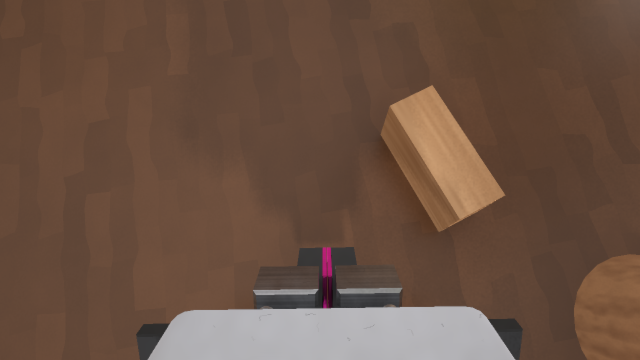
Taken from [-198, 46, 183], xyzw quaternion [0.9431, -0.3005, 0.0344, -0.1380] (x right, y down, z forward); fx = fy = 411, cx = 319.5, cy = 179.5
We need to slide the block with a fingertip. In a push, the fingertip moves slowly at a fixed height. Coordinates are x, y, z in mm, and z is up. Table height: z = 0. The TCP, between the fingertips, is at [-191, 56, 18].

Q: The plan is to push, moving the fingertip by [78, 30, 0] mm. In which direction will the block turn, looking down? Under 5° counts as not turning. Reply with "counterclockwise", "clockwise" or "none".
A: clockwise

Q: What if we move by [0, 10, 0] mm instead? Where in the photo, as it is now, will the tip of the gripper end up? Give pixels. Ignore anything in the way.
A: [312, 247]
